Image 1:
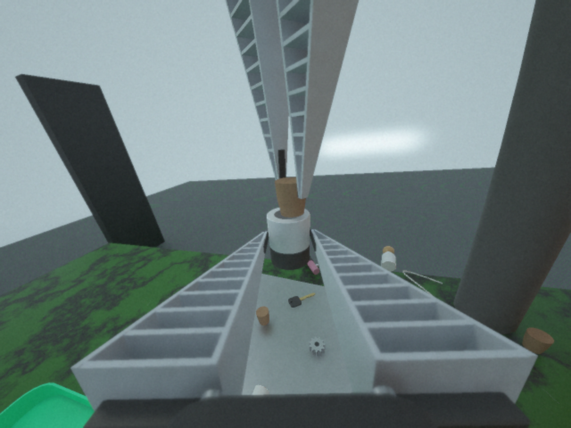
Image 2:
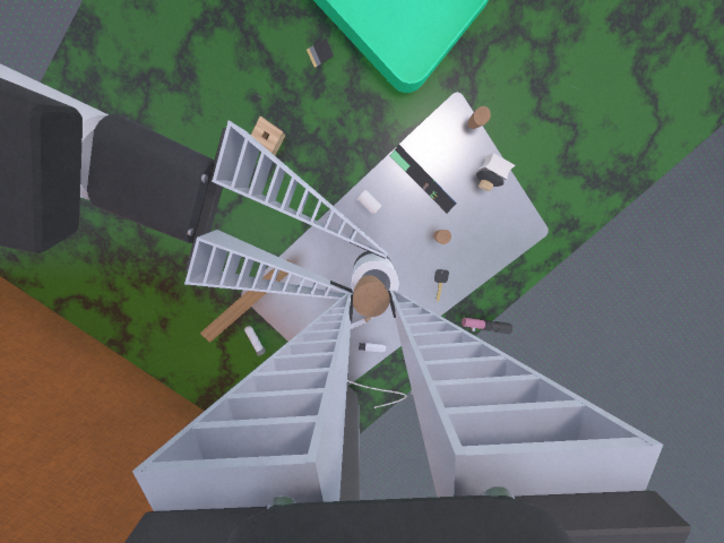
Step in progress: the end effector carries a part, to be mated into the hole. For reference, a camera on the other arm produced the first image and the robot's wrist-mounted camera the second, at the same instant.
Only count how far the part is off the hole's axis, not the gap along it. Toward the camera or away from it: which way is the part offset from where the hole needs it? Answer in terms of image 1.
Toward
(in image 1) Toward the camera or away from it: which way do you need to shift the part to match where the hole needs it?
Away
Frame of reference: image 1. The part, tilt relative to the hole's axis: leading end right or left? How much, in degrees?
right, 1°
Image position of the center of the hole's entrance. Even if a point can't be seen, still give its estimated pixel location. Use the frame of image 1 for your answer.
[288, 213]
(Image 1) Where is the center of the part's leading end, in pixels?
[292, 213]
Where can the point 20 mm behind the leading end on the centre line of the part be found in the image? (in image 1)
[290, 186]
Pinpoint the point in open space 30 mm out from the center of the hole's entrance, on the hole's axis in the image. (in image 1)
[286, 174]
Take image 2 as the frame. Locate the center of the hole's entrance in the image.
[374, 284]
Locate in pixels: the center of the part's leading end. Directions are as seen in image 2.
[368, 287]
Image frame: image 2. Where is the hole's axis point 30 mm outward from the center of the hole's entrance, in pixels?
[377, 300]
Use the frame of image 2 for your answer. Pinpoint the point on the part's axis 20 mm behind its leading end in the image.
[370, 297]
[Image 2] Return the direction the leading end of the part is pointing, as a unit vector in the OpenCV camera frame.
[-0.02, -0.31, 0.95]
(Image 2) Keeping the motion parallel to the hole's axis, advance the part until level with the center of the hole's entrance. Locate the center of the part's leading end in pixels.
[368, 286]
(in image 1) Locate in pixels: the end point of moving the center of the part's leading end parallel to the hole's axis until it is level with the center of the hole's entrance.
[292, 215]
